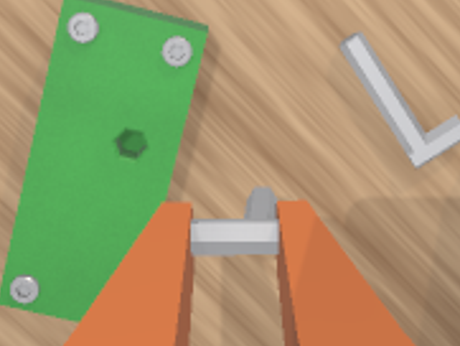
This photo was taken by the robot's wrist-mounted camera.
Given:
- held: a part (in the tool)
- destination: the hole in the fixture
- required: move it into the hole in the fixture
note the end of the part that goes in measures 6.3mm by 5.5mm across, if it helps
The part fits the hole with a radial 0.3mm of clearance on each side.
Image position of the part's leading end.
(262, 199)

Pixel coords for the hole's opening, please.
(130, 145)

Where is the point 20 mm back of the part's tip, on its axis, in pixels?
(260, 220)

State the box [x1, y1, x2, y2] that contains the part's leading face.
[247, 186, 276, 212]

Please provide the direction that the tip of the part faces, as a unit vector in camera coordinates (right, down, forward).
[0.04, -0.11, 0.99]

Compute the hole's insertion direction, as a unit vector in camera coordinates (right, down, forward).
[-0.03, -0.21, 0.98]

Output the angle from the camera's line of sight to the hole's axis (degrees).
14.2

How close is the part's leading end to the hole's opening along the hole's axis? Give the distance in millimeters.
Unclear when looking along the axis: roughly 11 to 32 mm. A look from the side would help.

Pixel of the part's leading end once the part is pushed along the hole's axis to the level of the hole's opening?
(257, 178)

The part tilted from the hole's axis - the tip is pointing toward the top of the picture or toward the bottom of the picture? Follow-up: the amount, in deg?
5.9° down

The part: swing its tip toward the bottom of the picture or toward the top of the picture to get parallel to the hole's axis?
Up

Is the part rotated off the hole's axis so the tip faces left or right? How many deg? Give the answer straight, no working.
4.5° right

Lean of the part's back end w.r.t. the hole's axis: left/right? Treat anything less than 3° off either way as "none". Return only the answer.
Left

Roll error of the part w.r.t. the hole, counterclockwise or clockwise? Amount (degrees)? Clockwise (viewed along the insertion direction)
15.5° counterclockwise

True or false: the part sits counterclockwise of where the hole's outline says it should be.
True.

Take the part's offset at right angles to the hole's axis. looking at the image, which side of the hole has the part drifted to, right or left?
right

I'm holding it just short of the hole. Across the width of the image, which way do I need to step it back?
To the left.

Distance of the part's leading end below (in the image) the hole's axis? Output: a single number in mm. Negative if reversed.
8
